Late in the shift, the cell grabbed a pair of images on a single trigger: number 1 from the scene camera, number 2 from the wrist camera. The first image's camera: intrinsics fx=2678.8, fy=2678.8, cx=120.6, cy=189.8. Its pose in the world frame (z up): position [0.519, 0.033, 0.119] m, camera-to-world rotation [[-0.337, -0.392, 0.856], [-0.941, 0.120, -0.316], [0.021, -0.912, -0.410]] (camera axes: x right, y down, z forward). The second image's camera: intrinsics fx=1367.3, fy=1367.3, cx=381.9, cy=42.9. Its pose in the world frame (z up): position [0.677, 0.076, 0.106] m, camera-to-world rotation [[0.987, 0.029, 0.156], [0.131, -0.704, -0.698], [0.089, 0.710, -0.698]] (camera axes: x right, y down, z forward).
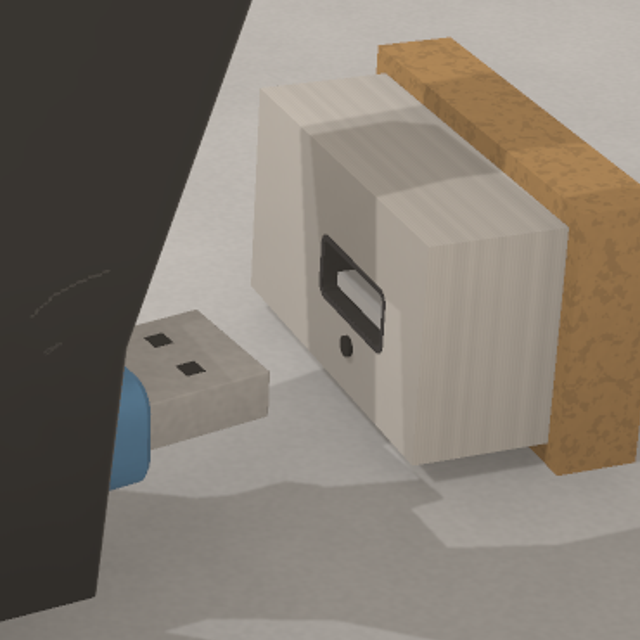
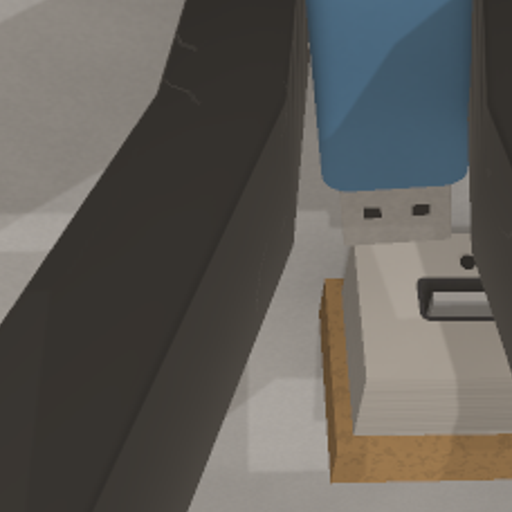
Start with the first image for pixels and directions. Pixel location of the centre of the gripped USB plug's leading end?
(233, 361)
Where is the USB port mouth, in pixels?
(351, 293)
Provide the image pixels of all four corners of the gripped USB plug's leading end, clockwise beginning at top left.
(197, 307), (271, 370), (269, 417), (196, 353)
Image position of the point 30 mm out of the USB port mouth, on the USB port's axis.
(34, 338)
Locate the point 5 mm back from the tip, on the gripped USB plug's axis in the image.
(181, 375)
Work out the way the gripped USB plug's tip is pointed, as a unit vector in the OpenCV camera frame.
[0.88, -0.21, 0.43]
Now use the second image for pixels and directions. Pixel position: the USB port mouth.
(473, 298)
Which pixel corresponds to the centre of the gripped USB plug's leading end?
(396, 228)
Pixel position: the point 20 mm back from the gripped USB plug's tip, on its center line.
(392, 105)
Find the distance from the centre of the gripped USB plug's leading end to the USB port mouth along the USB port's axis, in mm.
16
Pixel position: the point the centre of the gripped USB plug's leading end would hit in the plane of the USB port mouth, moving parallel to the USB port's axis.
(377, 311)
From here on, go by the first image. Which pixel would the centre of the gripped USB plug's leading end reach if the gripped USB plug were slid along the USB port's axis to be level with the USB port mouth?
(410, 334)
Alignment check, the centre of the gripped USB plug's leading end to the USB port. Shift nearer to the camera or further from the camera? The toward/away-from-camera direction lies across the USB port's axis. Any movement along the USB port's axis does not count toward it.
further
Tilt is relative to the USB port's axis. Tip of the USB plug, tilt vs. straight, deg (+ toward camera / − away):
-7°
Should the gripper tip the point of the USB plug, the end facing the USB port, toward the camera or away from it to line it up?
Toward the camera
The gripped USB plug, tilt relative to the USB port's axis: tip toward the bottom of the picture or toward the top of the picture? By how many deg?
6° up
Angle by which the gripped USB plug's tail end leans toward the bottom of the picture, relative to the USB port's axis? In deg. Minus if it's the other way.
+6
